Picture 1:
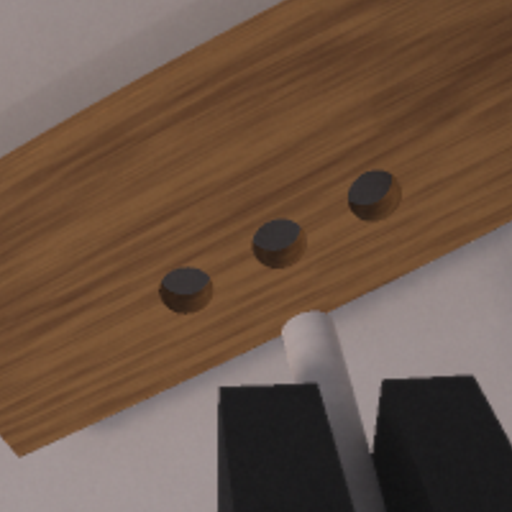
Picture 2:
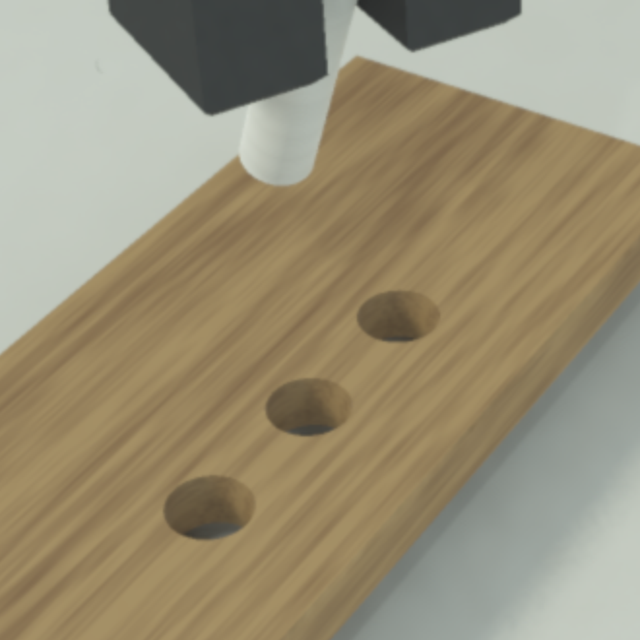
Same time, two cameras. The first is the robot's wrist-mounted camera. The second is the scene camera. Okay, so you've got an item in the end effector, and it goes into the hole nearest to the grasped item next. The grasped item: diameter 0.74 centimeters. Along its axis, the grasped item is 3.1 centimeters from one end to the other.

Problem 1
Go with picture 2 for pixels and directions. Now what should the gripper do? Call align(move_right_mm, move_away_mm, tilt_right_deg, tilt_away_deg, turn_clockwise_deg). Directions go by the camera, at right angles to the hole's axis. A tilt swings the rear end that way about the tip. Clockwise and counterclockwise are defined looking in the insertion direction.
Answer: align(1.3, -2.3, -12, 16, 0)
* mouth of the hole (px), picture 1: (279, 244)
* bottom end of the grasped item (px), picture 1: (308, 328)
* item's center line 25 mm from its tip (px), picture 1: (348, 488)
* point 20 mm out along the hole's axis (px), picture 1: (297, 304)
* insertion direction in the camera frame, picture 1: [-0.03, -0.49, 0.87]
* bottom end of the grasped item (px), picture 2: (276, 155)
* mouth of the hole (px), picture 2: (308, 406)
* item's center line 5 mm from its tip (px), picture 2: (284, 122)
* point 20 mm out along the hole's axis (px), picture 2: (298, 258)
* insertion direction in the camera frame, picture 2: [0.02, 0.73, 0.68]
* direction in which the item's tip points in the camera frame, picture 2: [-0.21, 0.52, 0.83]
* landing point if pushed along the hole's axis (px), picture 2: (295, 393)
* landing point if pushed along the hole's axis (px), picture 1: (278, 230)
